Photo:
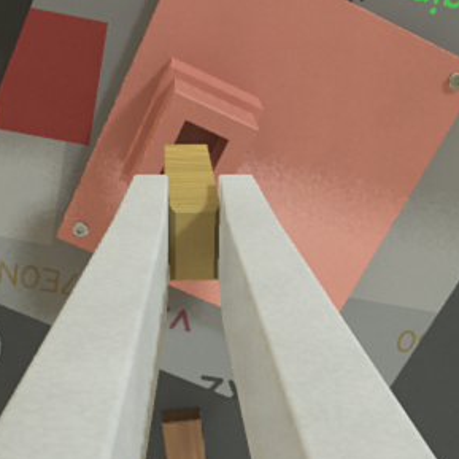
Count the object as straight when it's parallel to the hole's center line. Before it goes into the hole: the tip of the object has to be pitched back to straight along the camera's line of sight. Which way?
Away from the lens
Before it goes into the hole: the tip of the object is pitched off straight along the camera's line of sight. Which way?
Toward the lens
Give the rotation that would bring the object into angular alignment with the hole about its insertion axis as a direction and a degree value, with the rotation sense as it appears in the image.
clockwise 25 deg
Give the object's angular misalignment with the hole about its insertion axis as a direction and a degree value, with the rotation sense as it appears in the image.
anticlockwise 25 deg
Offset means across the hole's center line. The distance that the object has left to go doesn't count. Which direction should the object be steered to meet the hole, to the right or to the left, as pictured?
It should be steered to the right.
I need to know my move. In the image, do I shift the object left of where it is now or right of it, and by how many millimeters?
Right of it, 1.4 mm
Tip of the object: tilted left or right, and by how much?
Left by 2°
